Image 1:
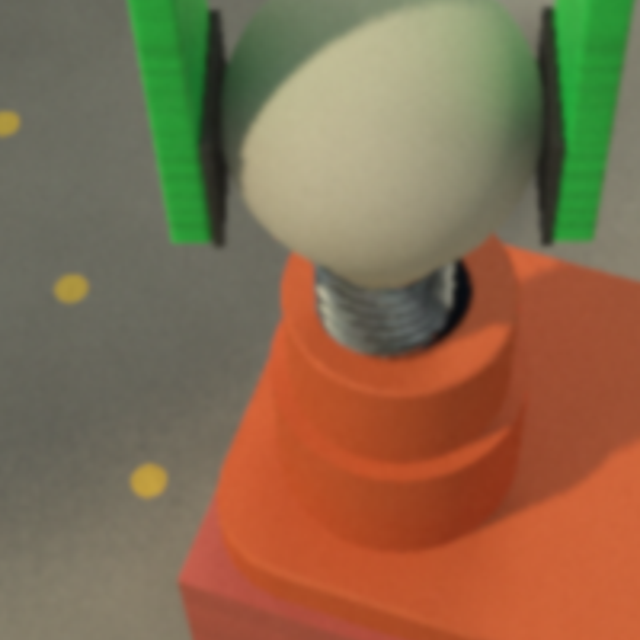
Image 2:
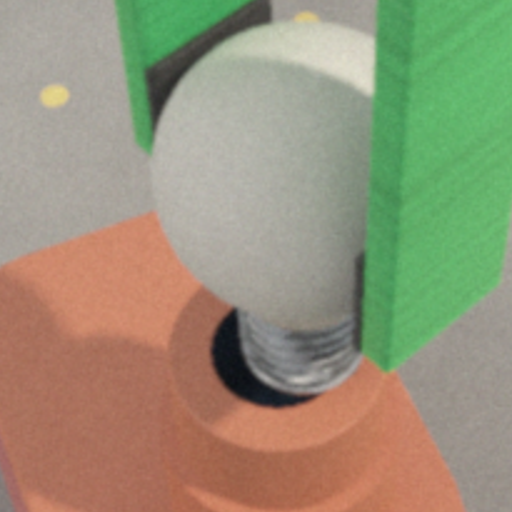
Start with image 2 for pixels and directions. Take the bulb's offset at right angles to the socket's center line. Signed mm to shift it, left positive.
3 mm
